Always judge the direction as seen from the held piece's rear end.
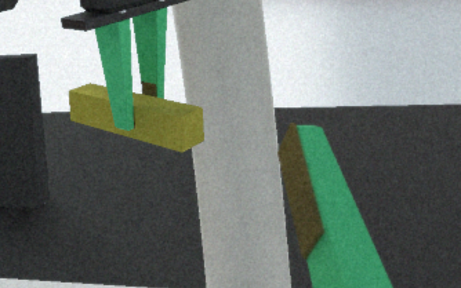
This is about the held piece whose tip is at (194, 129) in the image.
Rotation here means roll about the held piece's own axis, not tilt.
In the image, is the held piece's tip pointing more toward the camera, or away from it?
toward
